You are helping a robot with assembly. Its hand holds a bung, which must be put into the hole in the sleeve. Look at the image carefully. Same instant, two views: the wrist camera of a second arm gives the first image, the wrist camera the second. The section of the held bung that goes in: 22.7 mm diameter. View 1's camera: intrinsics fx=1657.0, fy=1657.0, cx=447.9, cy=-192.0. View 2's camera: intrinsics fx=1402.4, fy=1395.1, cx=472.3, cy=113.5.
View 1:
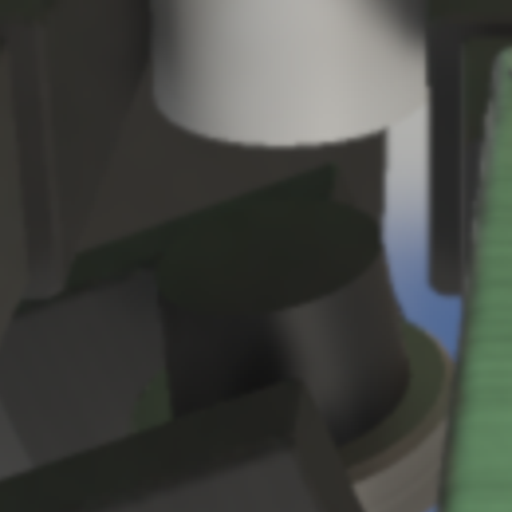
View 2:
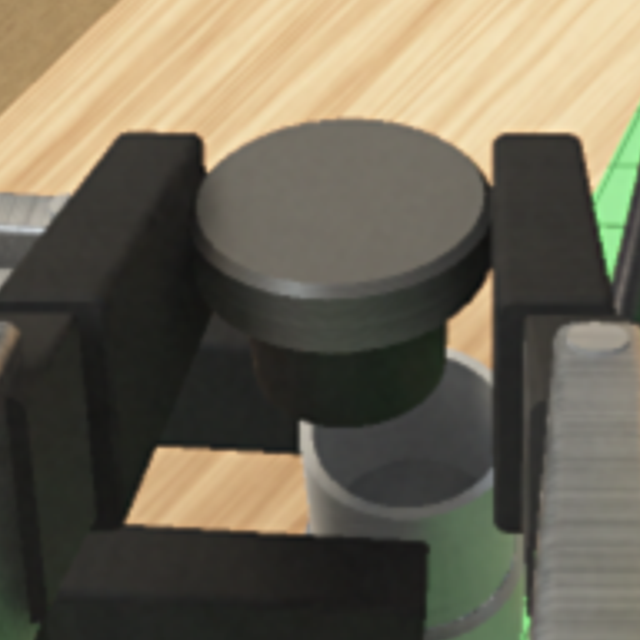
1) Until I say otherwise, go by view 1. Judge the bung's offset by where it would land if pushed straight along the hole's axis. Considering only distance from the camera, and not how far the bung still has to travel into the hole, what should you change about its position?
Move it farther from the camera
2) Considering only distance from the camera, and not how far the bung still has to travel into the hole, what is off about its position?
It is too close to the camera
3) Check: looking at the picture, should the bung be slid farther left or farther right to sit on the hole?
Farther right
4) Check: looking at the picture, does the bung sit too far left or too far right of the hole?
Too far left
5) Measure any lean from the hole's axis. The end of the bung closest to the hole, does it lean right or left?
It leans left.
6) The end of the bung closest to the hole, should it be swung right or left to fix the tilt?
It should be swung right.
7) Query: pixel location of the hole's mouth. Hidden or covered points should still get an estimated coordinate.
(294, 85)
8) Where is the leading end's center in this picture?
(269, 253)
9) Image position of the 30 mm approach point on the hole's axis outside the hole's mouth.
(301, 366)
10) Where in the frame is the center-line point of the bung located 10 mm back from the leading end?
(285, 348)
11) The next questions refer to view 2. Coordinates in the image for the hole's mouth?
(409, 425)
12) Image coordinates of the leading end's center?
(351, 359)
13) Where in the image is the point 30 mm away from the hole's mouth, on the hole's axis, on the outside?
(400, 248)
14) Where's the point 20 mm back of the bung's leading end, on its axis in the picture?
(342, 217)
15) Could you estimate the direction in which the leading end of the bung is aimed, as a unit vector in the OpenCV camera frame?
[0.00, 0.85, 0.53]
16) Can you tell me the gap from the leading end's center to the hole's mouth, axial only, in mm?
14.3 mm
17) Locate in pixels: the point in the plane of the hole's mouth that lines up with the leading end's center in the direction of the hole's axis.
(357, 439)
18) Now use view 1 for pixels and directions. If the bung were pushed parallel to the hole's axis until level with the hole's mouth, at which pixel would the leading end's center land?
(265, 111)
